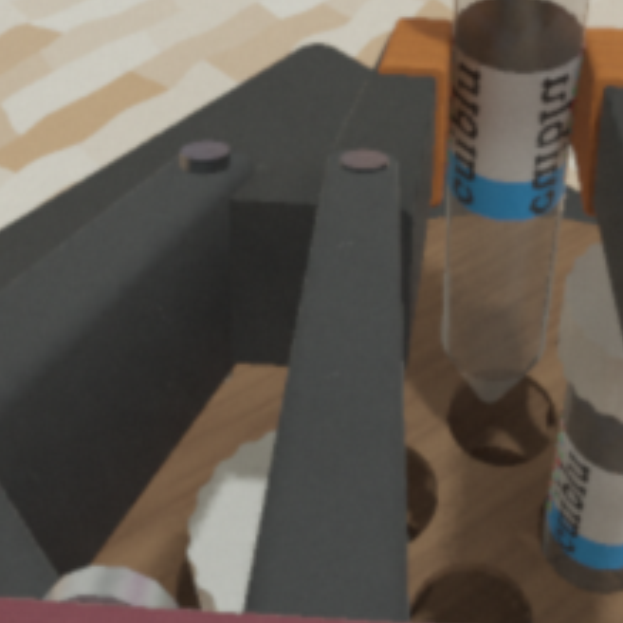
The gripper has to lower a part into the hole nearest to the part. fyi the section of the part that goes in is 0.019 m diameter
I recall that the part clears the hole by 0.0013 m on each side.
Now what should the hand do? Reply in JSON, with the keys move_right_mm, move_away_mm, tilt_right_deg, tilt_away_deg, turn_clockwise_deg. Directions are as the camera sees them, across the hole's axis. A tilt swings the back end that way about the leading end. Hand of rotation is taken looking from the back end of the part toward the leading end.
{"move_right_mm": 2.8, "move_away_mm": -1.1, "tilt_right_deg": 0, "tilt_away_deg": 0, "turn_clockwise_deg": 0}
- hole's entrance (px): (501, 415)
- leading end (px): (489, 391)
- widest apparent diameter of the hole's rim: 110 px
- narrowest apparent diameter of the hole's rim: 97 px
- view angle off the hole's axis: 33°
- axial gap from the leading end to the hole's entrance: 5.8 mm
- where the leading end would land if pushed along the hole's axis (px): (487, 408)
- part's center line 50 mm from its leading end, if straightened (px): (503, 212)
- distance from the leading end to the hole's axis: 3.0 mm
